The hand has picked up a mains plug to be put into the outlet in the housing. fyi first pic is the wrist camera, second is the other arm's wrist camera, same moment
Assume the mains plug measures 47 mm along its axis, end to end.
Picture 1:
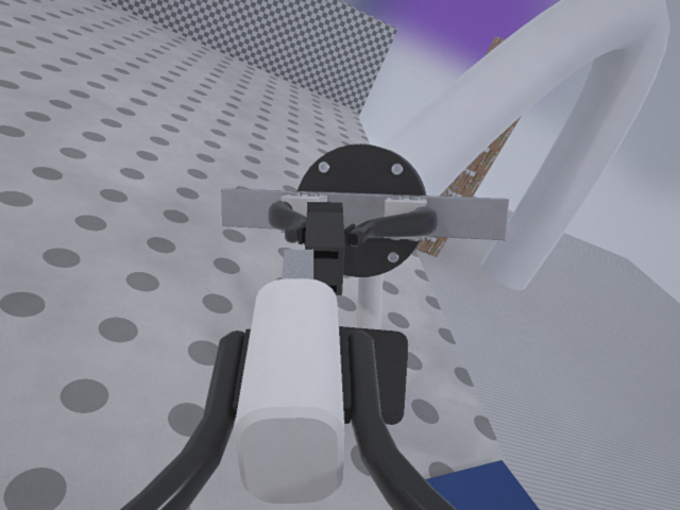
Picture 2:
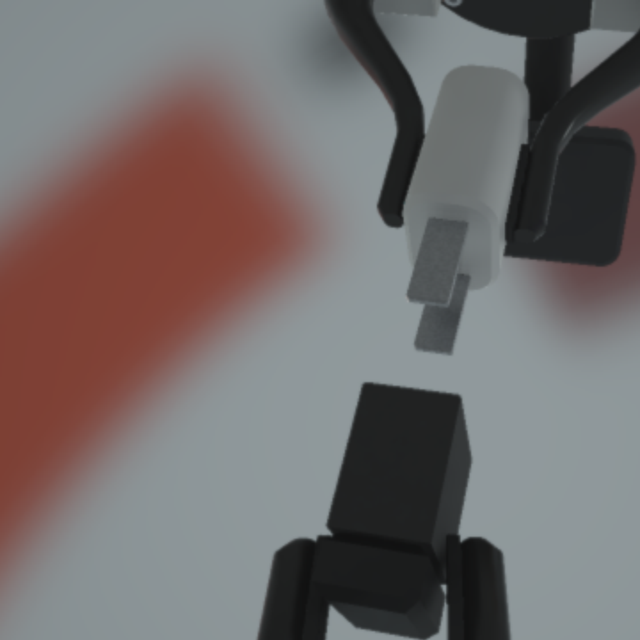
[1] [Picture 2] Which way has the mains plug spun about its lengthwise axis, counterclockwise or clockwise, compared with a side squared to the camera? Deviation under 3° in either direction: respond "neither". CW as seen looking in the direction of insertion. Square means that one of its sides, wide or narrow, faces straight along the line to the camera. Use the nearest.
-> Clockwise
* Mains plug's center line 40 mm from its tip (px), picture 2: [478, 144]
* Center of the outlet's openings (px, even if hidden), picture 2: [422, 421]

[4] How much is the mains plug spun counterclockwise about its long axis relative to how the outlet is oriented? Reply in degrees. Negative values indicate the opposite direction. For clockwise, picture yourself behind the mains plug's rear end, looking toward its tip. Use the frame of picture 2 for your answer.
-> +1.3

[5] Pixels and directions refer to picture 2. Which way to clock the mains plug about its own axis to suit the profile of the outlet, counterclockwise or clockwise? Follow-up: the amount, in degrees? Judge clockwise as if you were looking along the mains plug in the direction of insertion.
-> Clockwise, 1.3°
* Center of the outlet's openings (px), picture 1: [324, 272]

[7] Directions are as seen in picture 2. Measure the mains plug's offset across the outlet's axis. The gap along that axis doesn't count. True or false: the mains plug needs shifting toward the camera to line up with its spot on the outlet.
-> True

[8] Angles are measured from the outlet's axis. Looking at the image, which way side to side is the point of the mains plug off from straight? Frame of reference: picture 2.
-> Left

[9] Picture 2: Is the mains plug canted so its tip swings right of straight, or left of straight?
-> Left

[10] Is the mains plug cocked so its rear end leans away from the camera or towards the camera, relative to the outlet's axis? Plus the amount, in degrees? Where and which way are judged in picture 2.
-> Away, 5.0°

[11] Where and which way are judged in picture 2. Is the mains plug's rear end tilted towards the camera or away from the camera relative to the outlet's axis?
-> Away
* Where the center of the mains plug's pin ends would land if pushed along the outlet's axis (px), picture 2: [397, 470]
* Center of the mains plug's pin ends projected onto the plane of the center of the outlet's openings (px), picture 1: [303, 216]
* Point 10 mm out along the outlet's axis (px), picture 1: [324, 296]
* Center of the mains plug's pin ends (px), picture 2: [429, 328]
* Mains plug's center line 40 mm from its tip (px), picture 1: [292, 423]
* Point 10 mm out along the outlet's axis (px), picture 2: [438, 348]
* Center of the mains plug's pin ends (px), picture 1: [300, 275]
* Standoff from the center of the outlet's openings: 23 mm

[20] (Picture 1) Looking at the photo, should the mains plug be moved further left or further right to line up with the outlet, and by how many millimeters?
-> Further right, 6 mm

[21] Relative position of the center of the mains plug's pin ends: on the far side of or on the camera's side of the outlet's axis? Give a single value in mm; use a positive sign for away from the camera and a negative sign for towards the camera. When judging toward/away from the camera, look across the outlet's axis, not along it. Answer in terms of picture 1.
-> -19
